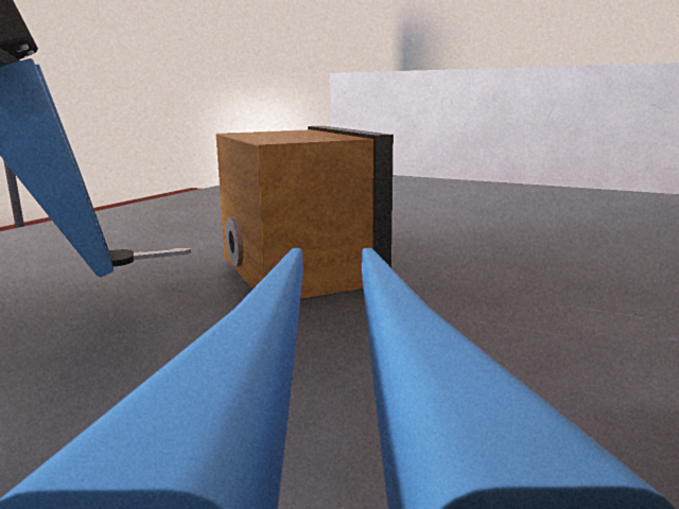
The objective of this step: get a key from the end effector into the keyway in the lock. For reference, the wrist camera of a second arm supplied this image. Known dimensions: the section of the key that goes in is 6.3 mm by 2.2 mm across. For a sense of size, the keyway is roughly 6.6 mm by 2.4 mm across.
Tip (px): [191, 250]
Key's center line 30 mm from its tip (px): [129, 256]
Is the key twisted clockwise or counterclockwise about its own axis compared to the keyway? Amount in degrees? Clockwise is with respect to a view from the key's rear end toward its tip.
Hard to tell from this view: somewhere between 33.0° clockwise and 8.0° counterclockwise. I'd look again from closer, or from another side.
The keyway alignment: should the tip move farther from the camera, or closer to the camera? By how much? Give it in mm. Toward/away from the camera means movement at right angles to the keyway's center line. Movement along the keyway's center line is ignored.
Can't tell exactly from this view: somewhere between 1.0 mm closer and 10.0 mm farther. I'd look again from closer, or from another side.
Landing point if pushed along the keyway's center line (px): [233, 245]
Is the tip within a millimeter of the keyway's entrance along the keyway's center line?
No
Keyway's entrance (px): [231, 241]
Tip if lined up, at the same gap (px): [189, 246]
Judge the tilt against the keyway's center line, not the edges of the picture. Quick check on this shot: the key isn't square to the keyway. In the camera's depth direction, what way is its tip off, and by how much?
Toward the camera, 6.1°
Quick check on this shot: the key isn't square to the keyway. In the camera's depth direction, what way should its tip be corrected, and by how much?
Away from the camera, 6.1°
